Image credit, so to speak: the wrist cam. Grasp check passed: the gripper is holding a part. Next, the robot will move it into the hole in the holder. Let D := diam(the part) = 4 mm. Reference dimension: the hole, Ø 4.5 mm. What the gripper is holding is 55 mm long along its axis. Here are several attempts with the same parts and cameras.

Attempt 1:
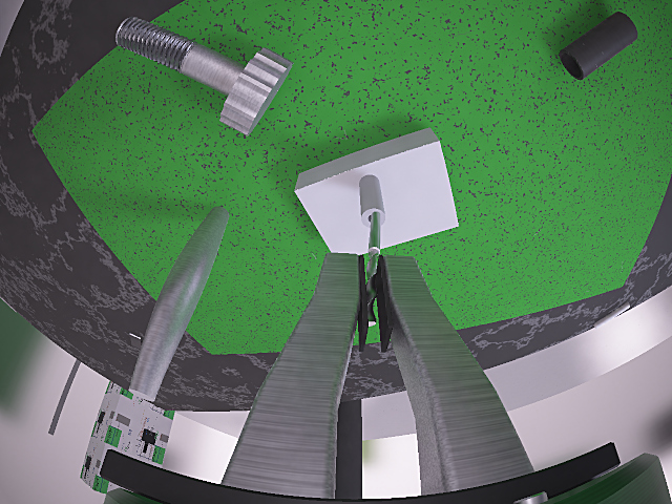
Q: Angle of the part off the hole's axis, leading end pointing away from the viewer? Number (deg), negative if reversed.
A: +7.1

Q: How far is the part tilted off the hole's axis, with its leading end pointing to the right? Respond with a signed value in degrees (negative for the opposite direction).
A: +5.1

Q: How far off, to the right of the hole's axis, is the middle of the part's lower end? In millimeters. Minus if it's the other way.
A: +1.3

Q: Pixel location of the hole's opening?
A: [373, 218]

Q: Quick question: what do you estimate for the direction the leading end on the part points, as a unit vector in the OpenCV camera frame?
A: [0.14, -0.59, 0.79]

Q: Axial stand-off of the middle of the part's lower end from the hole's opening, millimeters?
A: 3.2 mm

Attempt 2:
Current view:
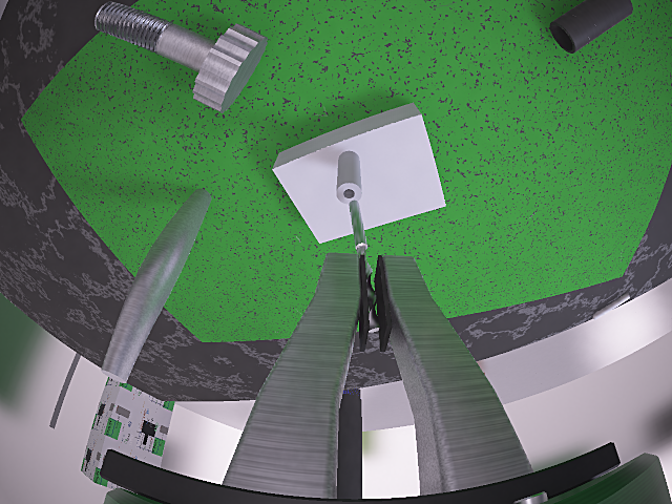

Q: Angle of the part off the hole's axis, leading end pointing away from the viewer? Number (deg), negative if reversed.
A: -0.5

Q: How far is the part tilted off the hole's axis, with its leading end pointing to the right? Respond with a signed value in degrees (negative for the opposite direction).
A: -5.5

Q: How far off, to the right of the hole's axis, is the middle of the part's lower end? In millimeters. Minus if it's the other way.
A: +1.8

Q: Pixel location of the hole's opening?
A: [349, 193]

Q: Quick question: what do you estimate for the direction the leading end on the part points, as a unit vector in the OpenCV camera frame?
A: [-0.06, -0.71, 0.71]

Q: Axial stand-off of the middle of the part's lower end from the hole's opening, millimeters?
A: 3.7 mm

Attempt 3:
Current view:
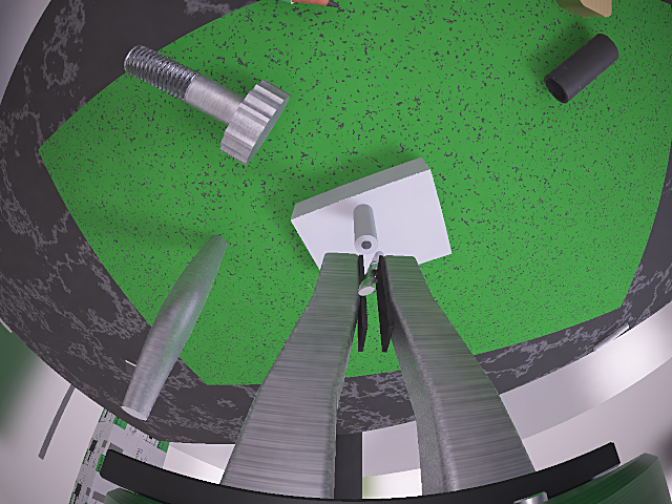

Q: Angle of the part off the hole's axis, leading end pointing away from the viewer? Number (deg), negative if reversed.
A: +28.7

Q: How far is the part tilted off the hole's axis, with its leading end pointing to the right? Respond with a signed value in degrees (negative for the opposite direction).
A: +5.2

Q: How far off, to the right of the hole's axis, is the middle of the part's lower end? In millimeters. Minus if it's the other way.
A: +4.9

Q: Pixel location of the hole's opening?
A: [366, 245]

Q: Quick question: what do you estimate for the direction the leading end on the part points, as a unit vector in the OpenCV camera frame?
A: [0.20, -0.14, 0.97]

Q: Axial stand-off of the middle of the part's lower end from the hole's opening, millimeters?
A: 5.5 mm

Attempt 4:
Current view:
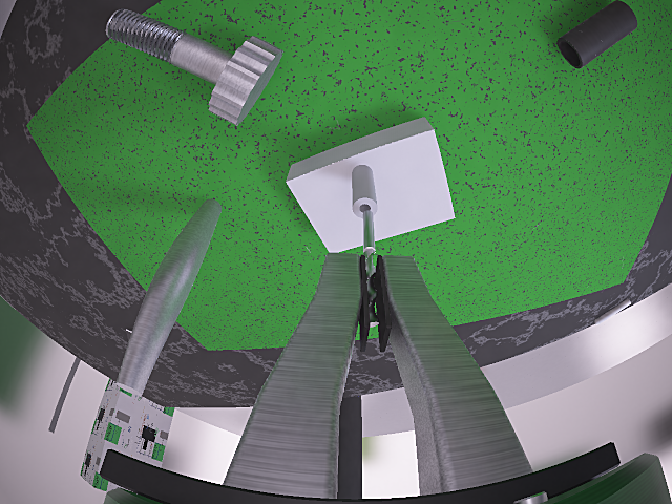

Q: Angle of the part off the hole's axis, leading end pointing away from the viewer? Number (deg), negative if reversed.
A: +6.5

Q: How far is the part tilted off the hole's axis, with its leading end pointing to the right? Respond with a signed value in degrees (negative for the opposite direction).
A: +1.1

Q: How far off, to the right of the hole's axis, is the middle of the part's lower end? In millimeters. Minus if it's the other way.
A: +1.0

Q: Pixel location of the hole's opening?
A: [364, 208]

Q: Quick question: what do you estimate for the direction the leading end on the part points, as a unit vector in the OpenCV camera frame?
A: [0.07, -0.60, 0.79]

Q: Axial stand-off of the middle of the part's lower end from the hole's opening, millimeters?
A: 2.4 mm

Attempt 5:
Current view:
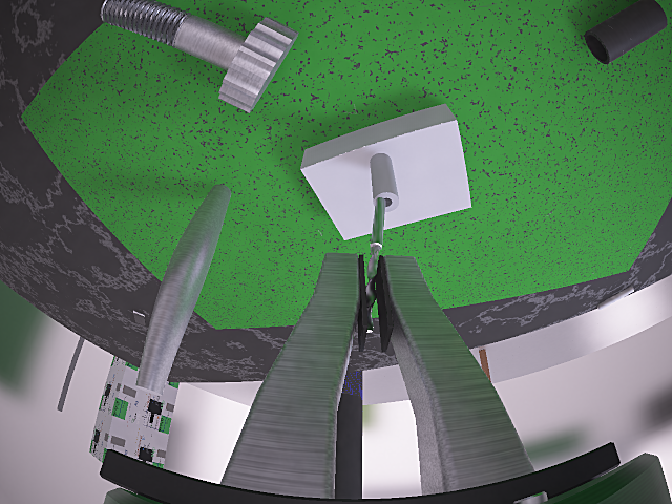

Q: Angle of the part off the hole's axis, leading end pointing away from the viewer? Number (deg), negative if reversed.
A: +3.1

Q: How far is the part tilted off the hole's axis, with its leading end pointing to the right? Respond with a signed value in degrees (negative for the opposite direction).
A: +7.3

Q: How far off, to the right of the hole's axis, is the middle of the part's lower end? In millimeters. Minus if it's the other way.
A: -2.0

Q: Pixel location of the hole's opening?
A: [386, 202]

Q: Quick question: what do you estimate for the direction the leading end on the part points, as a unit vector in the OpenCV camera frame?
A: [0.17, -0.74, 0.66]

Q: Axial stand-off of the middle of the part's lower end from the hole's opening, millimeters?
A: 0.4 mm

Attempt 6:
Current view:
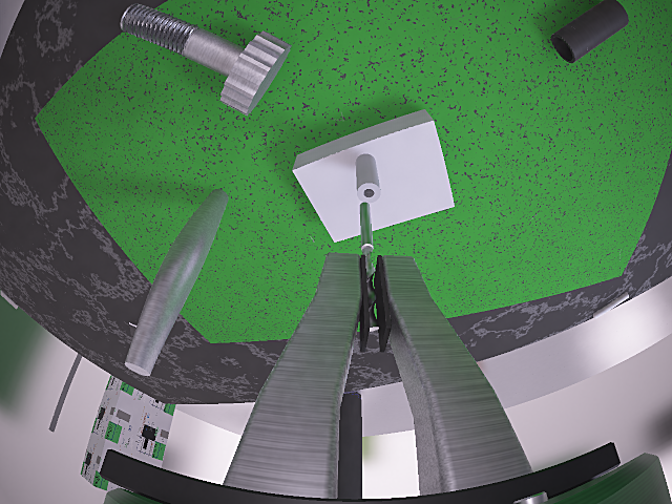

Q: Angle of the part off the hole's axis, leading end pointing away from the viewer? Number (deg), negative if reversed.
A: 0.0

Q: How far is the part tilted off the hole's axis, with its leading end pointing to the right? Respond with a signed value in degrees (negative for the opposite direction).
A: 0.0

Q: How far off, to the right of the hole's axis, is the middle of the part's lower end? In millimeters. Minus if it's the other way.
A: -2.2

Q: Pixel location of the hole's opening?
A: [368, 193]

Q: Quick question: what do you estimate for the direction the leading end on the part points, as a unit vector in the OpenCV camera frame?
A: [0.03, -0.69, 0.72]

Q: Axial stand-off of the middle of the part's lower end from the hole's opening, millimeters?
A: 11.1 mm
